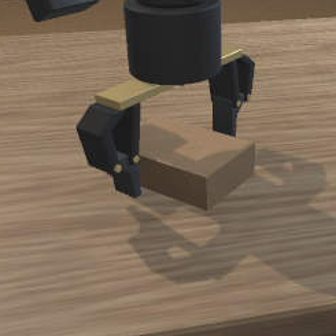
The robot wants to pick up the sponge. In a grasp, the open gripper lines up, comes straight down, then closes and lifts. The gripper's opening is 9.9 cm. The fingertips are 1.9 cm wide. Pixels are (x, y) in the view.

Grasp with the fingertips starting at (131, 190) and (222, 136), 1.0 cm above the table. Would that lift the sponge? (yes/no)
yes
